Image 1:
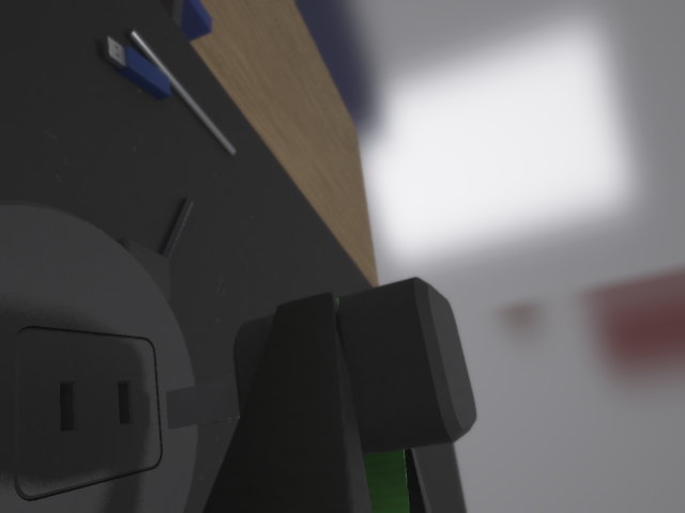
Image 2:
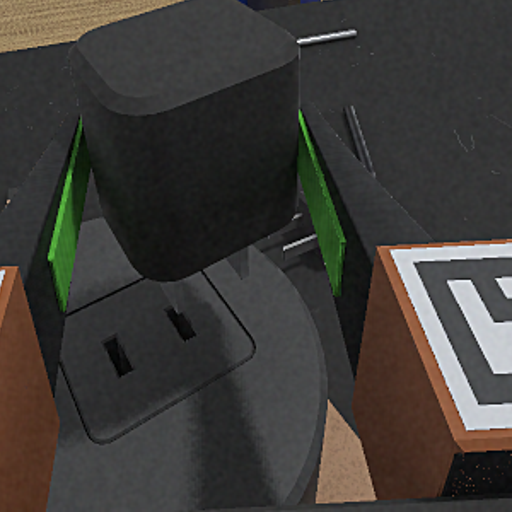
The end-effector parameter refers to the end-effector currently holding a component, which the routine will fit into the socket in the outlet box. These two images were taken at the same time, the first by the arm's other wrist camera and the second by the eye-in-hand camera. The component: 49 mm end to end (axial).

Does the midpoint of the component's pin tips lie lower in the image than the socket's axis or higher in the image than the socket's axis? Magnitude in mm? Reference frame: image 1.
3.9 mm lower

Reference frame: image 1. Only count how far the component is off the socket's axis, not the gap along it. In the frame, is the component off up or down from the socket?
down

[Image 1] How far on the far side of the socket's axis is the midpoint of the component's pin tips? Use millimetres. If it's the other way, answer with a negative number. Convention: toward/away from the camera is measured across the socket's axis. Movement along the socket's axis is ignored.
9.9

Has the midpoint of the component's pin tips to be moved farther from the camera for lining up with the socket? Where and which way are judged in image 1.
no

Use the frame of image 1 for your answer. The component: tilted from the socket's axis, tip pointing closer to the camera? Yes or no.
no

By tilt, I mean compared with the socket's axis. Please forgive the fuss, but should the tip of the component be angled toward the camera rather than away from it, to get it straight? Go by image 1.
Yes

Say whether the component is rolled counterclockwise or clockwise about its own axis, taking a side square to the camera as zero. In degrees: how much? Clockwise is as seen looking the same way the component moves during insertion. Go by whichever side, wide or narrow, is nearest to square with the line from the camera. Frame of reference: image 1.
4° clockwise

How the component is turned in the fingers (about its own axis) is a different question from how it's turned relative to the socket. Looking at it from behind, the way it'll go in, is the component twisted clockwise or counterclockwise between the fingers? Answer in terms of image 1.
counterclockwise

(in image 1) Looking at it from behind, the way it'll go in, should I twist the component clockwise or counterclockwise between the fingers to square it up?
clockwise

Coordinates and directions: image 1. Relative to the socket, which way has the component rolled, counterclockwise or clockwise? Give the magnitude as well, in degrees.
1° clockwise
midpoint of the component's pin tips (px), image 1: (191, 408)
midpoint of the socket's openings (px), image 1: (99, 404)
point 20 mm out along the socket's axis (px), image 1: (197, 383)
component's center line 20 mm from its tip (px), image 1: (287, 389)
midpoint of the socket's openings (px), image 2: (150, 337)
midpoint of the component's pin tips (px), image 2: (205, 282)
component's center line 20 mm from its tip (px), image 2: (196, 198)
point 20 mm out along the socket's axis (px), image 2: (140, 260)
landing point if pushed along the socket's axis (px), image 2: (207, 325)
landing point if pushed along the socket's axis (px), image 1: (140, 418)
